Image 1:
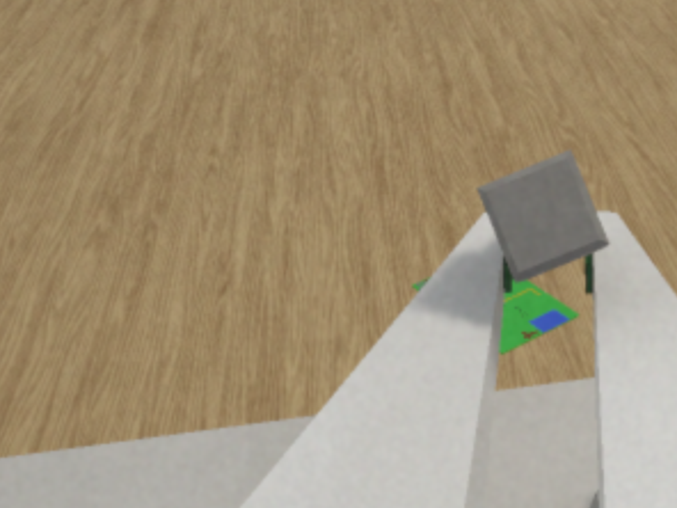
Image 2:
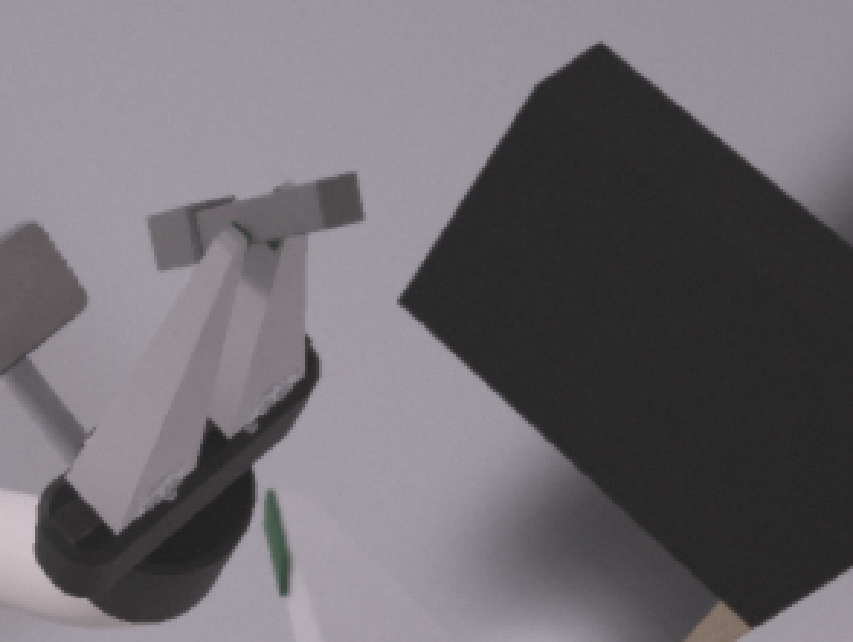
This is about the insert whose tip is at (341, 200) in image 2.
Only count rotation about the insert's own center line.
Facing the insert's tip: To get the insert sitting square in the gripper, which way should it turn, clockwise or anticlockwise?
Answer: anticlockwise
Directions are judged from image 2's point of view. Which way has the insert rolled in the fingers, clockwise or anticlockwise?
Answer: clockwise
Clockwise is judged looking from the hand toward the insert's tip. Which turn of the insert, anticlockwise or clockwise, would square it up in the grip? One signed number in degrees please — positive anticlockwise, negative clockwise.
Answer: -22.4
